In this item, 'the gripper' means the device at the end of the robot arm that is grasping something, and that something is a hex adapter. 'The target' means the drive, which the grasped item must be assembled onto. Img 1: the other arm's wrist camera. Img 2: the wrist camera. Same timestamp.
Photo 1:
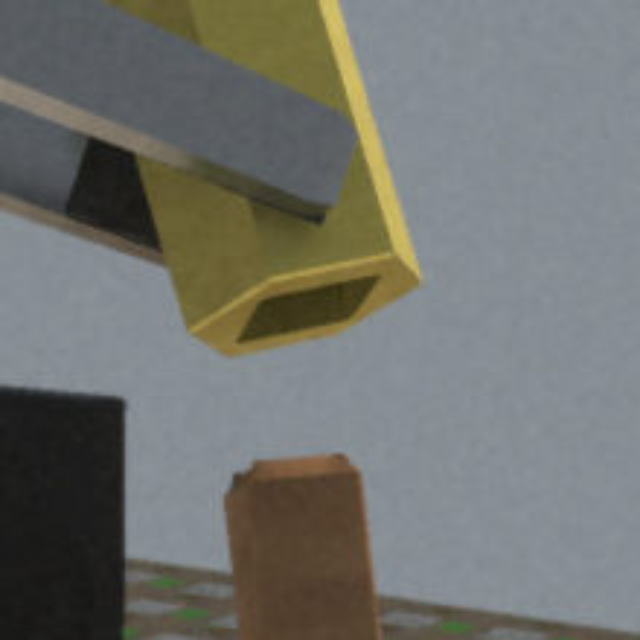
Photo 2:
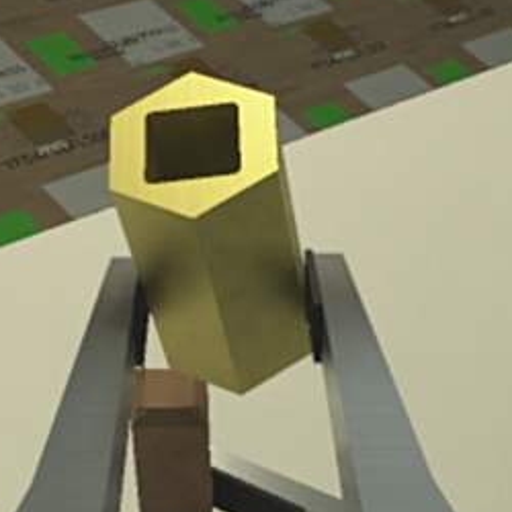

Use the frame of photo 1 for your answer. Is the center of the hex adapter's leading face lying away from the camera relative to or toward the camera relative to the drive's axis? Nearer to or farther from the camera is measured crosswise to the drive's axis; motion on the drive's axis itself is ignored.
Toward
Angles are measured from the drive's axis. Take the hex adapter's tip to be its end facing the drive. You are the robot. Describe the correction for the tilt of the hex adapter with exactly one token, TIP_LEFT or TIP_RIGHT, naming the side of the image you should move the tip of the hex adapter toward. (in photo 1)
TIP_LEFT
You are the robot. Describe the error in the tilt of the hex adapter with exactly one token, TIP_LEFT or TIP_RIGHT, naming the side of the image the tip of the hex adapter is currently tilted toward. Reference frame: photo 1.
TIP_RIGHT
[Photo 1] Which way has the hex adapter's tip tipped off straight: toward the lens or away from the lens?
Toward the lens, by 5°.
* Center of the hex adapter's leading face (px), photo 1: (307, 309)
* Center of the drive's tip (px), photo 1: (288, 463)
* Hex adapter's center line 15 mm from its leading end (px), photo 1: (253, 129)
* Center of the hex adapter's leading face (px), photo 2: (239, 327)
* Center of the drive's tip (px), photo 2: (169, 388)
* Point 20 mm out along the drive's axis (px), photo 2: (161, 276)
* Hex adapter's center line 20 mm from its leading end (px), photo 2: (213, 224)
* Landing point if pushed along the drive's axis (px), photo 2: (239, 384)
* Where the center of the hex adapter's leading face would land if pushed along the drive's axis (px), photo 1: (323, 444)
